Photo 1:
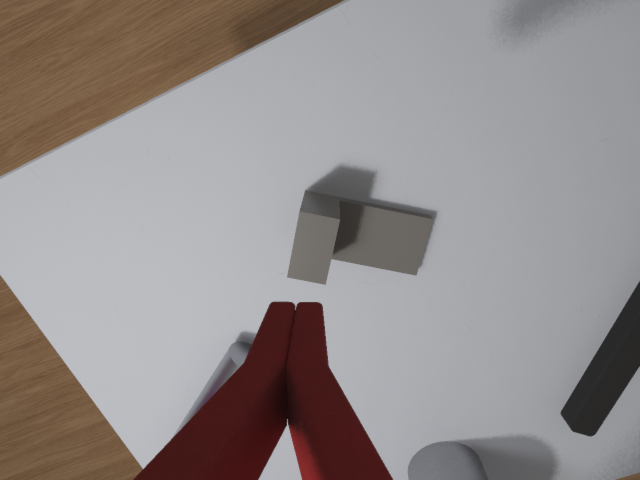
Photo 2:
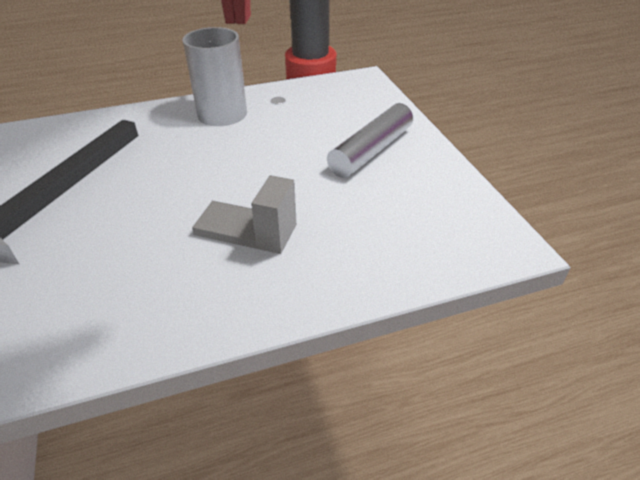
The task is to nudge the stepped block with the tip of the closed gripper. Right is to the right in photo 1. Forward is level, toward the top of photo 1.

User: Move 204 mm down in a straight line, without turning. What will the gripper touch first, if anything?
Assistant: Nothing
